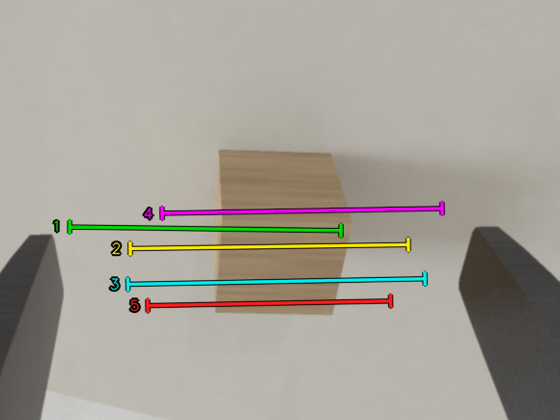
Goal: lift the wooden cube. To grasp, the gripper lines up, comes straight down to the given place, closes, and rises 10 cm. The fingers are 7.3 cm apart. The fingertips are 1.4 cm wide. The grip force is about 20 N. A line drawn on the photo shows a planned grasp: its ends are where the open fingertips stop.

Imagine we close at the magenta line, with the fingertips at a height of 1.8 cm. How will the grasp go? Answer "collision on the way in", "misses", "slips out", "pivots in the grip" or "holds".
holds
